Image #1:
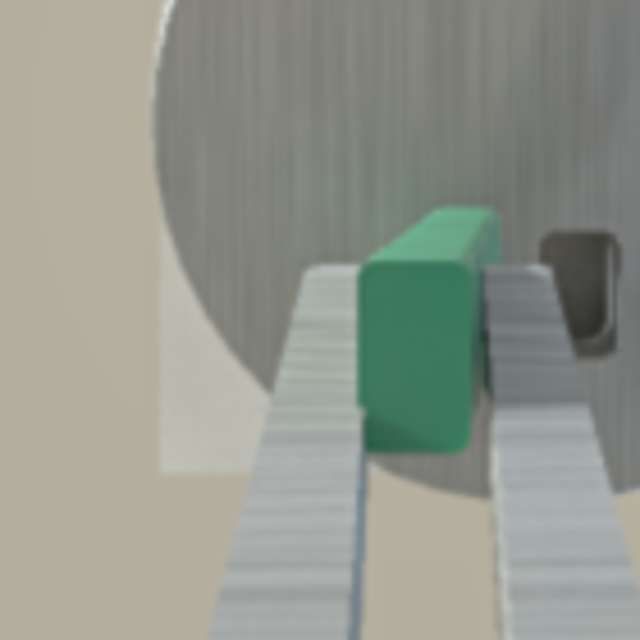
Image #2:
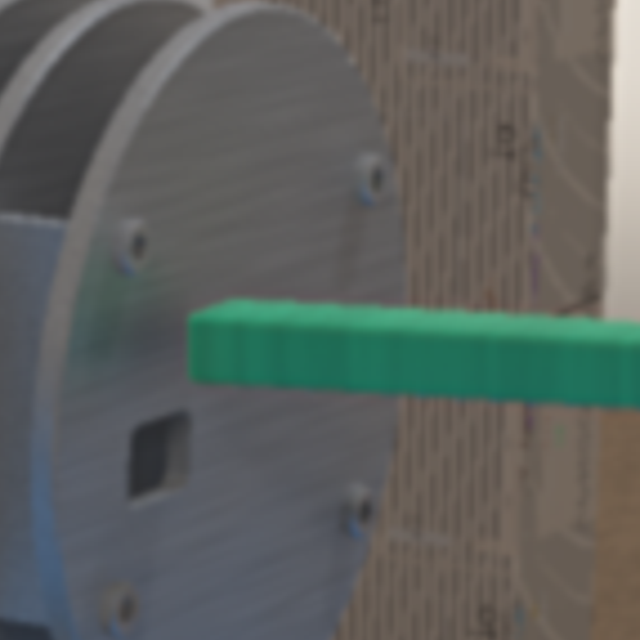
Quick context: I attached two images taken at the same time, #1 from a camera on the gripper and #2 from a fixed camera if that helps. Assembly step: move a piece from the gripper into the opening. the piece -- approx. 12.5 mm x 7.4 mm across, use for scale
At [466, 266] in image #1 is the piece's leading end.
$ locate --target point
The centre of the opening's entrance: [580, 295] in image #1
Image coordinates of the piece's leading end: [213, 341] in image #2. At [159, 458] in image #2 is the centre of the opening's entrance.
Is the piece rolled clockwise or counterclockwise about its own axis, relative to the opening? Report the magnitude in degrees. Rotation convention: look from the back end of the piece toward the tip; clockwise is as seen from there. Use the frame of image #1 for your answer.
Counterclockwise, 1°
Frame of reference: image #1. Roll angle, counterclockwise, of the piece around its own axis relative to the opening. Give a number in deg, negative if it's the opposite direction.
1
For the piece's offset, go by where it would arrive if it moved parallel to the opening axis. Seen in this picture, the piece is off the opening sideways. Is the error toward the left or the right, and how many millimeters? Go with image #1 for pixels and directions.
Toward the left, 13 mm
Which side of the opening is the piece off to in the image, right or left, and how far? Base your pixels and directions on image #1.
Left, 13 mm
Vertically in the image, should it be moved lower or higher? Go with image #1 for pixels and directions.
Lower
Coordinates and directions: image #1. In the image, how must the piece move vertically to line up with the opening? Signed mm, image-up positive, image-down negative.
-4 mm
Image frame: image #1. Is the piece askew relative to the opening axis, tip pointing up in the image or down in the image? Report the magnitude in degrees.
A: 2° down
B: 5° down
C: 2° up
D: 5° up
A
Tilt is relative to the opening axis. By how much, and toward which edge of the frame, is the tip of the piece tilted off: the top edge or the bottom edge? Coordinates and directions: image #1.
2° toward the bottom edge
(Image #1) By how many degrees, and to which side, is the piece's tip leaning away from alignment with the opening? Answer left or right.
3 degrees, right
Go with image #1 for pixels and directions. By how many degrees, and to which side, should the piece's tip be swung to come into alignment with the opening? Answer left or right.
3 degrees, left
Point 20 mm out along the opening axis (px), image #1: [595, 319]
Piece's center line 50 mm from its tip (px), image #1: [442, 307]
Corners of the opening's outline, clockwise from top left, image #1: [539, 231], [622, 231], [621, 360], [538, 359]
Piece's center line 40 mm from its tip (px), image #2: [556, 360]
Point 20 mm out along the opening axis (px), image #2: [325, 481]
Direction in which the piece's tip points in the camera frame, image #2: [-0.90, 0.00, 0.43]
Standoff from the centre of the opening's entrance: 4 mm
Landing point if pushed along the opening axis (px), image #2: [179, 336]
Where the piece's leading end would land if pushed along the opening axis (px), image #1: [465, 262]
